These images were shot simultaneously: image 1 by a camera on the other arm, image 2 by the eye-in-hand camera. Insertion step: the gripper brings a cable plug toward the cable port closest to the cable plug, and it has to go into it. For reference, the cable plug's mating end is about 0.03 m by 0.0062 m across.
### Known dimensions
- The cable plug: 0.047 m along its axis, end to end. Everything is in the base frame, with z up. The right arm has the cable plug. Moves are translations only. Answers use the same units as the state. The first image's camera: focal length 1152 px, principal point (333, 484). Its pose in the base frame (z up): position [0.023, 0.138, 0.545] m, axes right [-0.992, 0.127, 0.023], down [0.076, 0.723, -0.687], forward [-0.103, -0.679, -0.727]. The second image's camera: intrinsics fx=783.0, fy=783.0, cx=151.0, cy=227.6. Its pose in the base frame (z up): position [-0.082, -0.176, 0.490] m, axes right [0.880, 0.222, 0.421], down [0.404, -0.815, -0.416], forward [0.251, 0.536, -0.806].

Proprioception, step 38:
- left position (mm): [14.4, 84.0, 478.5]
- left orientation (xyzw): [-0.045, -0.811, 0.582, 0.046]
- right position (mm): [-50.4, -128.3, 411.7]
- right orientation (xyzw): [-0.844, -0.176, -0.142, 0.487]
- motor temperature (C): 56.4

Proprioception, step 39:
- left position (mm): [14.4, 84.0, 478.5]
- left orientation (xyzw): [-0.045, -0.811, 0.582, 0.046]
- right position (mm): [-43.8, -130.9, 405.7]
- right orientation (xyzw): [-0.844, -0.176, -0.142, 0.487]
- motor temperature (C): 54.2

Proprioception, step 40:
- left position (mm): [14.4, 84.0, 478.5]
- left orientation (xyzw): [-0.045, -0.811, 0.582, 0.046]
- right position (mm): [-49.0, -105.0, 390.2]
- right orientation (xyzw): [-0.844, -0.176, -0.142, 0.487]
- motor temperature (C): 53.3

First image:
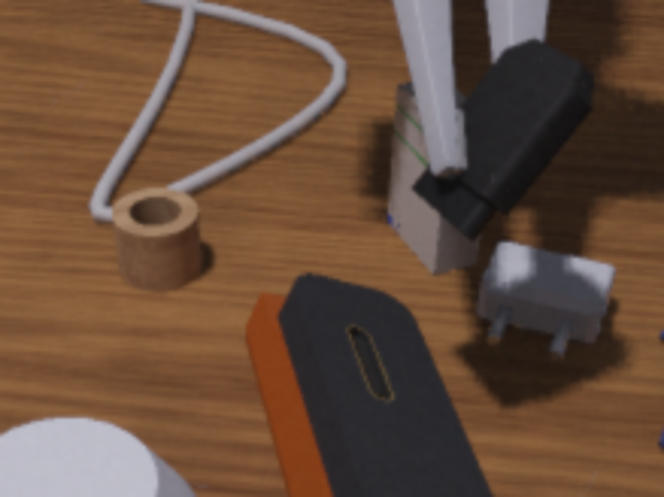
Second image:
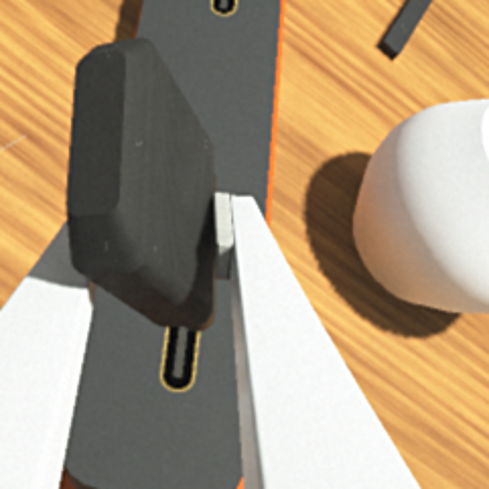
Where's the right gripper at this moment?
[-49.0, -105.0, 390.2]

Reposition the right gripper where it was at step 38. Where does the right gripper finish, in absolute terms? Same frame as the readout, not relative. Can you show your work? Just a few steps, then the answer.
Now at [-49.0, -105.0, 390.2]
Move by [-1.4, -23.3, 21.5]
x: -49.0 - 1.4 = -50.4
y: -105.0 - 23.3 = -128.3
z: 390.2 + 21.5 = 411.7
Answer: [-50.4, -128.3, 411.7]
